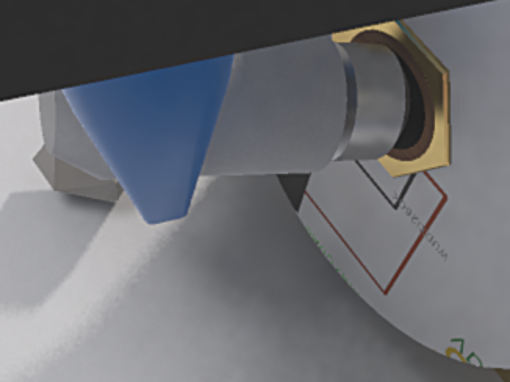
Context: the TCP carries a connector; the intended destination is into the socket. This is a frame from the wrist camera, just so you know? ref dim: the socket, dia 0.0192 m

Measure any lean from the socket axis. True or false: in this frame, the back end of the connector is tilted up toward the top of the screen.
True
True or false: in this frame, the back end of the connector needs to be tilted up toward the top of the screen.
False
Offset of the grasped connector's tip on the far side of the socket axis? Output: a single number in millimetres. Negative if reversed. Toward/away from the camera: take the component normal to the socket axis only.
-4.8
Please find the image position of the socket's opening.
(386, 97)
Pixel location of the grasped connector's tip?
(387, 102)
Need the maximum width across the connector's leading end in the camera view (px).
80 px
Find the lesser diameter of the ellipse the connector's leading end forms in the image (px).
43 px
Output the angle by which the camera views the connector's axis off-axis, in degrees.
57.1°
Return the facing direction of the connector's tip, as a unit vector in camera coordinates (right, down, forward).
[0.92, -0.08, 0.38]
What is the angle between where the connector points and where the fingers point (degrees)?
72.3°
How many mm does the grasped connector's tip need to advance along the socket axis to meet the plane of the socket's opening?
3.5 mm
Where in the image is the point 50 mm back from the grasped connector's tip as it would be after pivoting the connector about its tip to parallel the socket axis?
(118, 233)
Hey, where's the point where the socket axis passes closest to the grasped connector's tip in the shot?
(370, 105)
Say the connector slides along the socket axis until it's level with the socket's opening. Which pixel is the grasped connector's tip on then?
(403, 94)
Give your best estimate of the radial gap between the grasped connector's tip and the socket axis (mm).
4.9 mm
